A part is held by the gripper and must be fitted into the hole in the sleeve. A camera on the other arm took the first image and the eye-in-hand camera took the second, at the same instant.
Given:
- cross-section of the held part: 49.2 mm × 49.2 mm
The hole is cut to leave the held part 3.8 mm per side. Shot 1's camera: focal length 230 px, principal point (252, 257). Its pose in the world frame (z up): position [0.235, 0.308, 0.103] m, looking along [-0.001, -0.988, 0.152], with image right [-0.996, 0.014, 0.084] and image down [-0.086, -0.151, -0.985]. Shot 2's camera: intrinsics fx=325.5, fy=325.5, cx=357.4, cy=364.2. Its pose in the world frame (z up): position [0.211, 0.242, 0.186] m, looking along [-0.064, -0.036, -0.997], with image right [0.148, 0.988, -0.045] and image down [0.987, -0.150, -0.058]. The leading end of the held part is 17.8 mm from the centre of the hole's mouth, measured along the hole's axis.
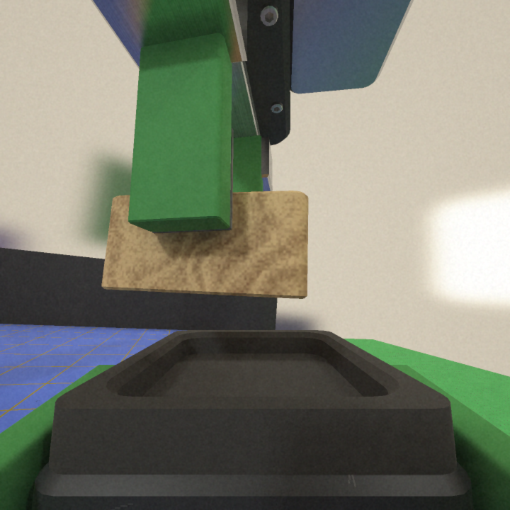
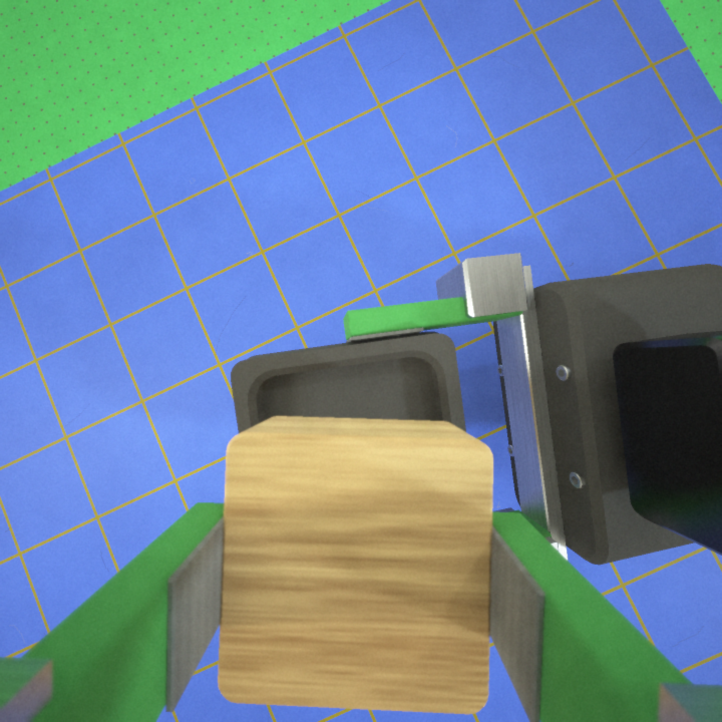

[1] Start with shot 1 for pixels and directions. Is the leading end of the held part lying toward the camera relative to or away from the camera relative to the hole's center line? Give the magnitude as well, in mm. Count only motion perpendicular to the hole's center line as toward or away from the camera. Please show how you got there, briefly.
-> Shot 1: leading end at (224, 292), hole at (252, 350)
Shot 2: leading end at (357, 516), hole at (355, 458)
Let g be the gap along the axis, d the offset away from shot 1's camera, and s the offset to the right in shot 1
s ≈ -9.1 mm
In shot 1 it looks 17.3 mm out along the axis: 0.97 g + 0.25 d + 0.02 s = 17.3
In shot 2 it looks 1.5 mm across the axis (right is positive): -0.97 d - 0.26 s = 1.5
Solving: g = 17.8 mm, d = 0.9 mm
Answer: away, 0.9 mm
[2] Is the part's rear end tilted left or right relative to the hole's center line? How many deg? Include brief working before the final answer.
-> Leading end at (224, 292)
20 mm back along its center line: (227, 231)
If it were straight, that would be at (225, 231)
The difference has a component of 2.6 px right
At about 3.02 px/mm, that's 2.6 / 3.02 = 0.9 mm
Its rear end leans asin(0.9 / 20) = 3° that way, so its leading end points left
Answer: right, 3°
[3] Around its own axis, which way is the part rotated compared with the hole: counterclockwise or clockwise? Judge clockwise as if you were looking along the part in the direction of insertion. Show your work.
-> Across its leading end, its midline runs from (155, 289) to (300, 295)
Matched to the hole, that would run from (149, 289) to (299, 295)
So it's rolled about 9° clockwise
Answer: clockwise
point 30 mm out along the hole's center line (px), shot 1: (252, 254)
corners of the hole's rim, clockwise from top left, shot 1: (100, 391), (187, 332), (318, 332), (405, 391)
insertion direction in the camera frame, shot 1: [0.00, 0.99, -0.13]
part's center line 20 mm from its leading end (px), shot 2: (355, 563)
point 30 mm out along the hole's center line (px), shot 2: (352, 502)
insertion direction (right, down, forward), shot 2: [0.01, -0.02, 1.00]
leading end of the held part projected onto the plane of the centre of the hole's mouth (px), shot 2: (358, 488)
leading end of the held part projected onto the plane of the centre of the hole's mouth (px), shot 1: (223, 350)
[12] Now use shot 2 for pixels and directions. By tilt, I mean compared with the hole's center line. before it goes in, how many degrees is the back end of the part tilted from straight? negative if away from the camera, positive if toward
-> +2°
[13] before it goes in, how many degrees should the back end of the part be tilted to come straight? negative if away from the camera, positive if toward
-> -2°
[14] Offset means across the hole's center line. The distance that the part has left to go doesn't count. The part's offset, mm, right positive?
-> 1.3 mm
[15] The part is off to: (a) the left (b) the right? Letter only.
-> b
